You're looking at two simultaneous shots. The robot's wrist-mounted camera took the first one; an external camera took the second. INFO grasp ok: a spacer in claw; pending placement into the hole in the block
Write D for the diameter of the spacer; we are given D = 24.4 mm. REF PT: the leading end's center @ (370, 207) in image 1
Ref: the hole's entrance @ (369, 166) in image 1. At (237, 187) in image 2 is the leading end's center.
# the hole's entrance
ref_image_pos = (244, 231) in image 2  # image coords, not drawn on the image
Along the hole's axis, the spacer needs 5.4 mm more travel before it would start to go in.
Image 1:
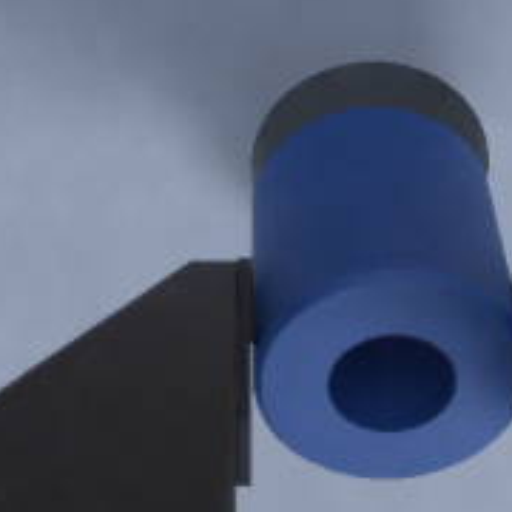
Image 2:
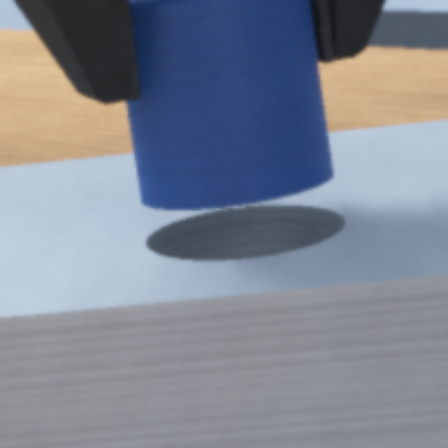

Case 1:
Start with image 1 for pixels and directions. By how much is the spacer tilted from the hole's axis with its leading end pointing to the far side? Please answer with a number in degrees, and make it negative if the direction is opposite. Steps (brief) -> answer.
Leading end at (370, 207)
20 mm back along its center line: (386, 339)
If it were straight, that would be at (385, 329)
The difference has a component of 10.9 px to the far side
At about 8.92 px/mm, that's 10.9 / 8.92 = 1.2 mm
Its tail end leans asin(1.2 / 20) = 3° that way, so its leading end points to the near side
Answer: -3

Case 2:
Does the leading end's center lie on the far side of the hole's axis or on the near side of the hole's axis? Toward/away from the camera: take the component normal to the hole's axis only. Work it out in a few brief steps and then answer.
Image 1: leading end at (370, 207), hole at (369, 166)
Image 2: leading end at (237, 187), hole at (244, 231)
Let g be the gap along the axis, d the offset away from image 1's camera, and s the offset to the right in image 1
s ≈ -0.5 mm
In image 1 it looks 4.1 mm out along the axis: 0.53 g + 0.85 d = 4.1
In image 2 it looks 5.6 mm out along the axis: 0.97 g + 0.23 d - 0.13 s = 5.6
Solving: g = 5.4 mm, d = 1.5 mm
Answer: far side

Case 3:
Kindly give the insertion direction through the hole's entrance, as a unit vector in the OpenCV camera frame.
[0.00, -0.43, 0.90]

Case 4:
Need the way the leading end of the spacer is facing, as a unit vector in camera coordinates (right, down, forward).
[-0.01, -0.48, 0.88]

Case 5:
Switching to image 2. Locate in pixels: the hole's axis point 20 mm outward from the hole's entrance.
(226, 75)

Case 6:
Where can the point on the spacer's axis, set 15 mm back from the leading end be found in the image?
(219, 70)

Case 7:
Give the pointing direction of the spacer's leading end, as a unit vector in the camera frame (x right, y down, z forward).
[0.16, 0.98, 0.12]

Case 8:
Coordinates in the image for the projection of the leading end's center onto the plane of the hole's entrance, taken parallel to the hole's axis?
(241, 228)

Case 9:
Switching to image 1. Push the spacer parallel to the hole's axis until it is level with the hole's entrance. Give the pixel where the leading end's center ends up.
(366, 179)
